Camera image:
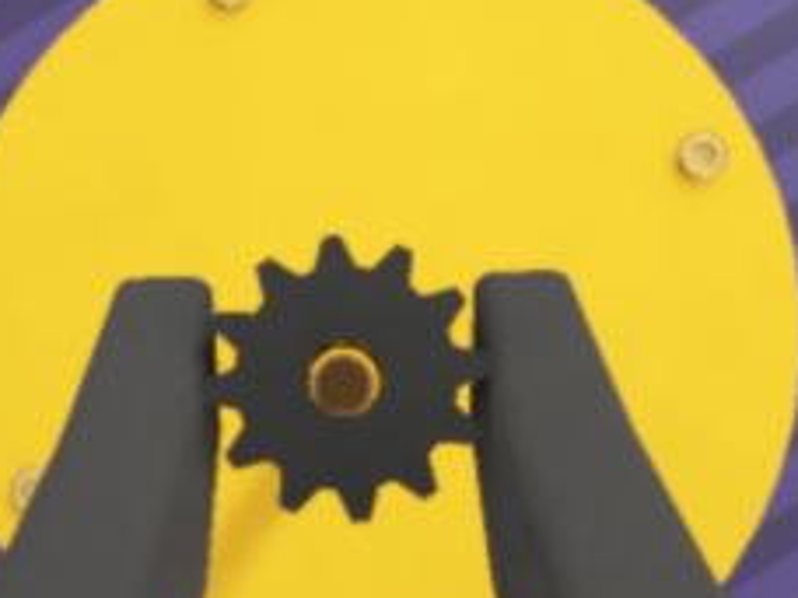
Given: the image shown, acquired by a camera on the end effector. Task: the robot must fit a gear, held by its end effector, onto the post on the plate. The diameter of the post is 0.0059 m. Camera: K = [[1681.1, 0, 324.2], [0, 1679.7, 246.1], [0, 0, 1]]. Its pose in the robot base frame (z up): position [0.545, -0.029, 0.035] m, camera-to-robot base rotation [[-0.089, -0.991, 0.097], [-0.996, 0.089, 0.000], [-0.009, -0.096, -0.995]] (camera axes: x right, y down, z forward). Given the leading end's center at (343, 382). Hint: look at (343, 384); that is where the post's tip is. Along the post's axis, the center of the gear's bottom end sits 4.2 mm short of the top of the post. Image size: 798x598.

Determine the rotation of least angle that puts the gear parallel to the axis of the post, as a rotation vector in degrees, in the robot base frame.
[0, 0, 0]
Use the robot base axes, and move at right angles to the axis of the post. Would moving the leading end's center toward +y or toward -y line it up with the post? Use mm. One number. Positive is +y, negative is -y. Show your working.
Move to the right ≈ 0.0 mm, along [-0.09, -1.00, 0.00]
Move toward the bottom of the picture ≈ 0.1 mm, along [-1.00, 0.09, 0.00]
y: 0.0 × -1.0 + 0.1 × 0.09 = 0.0 mm
=> 0.0
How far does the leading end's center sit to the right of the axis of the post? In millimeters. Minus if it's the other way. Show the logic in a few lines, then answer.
Leading end at (343, 382), post at (343, 384)
Gap along the axis ≈ 4.2 mm
Pushed straight on, it lands at (343, 383)
Its miss has a component of 0.0 px to the right
Scale that way ≈ 10.65 px/mm
Offset = 0.0 / 10.65 = 0.0 mm
=> 0.0
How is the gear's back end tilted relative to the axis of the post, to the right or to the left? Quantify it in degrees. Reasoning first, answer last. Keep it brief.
Leading end at (343, 382)
20 mm back along its center line: (345, 378)
If it were straight, that would be at (344, 378)
The difference has a component of 1.3 px to the right
At about 12.57 px/mm, that's 1.3 / 12.57 = 0.1 mm
Its back end leans asin(0.1 / 20) = 0° that way
=> 0 degrees
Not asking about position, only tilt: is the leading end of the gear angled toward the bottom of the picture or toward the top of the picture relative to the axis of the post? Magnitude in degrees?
0 degrees
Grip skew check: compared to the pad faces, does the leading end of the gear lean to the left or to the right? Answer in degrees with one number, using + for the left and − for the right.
0
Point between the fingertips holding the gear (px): (344, 360)
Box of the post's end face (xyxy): [317, 358, 369, 410]
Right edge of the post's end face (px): (369, 384)
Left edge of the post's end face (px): (317, 384)
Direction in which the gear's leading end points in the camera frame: [0.00, 0.10, 1.00]
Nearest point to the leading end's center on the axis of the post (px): (343, 384)
